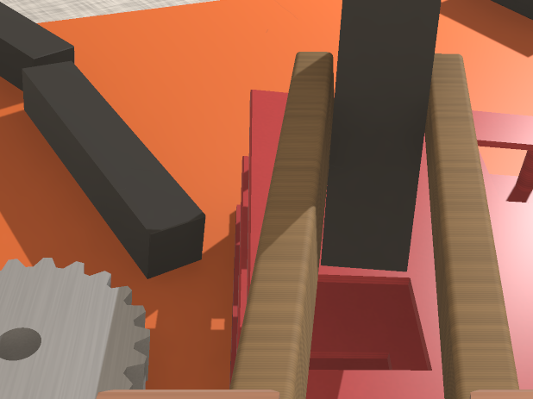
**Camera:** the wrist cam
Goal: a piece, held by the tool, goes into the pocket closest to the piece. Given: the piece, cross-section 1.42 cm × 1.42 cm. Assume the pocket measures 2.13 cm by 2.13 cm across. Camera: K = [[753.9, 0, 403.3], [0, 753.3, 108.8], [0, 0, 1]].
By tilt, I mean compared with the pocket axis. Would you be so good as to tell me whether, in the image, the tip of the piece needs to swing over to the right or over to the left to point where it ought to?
It needs to swing 7° over to the left.

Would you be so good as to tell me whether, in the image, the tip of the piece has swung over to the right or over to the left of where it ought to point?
It has swung 7° over to the right.

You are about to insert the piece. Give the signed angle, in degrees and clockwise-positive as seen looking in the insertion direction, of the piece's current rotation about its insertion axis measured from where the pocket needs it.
+9°

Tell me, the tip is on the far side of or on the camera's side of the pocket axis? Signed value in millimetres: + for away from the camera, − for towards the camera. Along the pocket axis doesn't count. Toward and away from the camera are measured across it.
6.5

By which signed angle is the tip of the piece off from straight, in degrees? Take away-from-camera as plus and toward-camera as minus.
-10°

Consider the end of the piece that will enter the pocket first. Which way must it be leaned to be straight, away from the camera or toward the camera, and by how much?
Away from the camera, 10°

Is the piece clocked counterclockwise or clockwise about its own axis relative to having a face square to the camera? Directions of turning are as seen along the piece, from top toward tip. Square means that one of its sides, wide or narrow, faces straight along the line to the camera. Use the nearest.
counterclockwise
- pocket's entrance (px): (360, 319)
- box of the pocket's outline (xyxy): [296, 273, 432, 370]
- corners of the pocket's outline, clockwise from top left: (296, 273), (410, 277), (432, 370), (301, 369)
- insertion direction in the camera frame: [-0.20, 0.85, 0.49]
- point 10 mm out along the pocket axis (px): (371, 276)
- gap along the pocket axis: 10.1 mm
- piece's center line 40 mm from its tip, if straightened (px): (412, 41)
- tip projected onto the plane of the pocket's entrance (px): (354, 290)
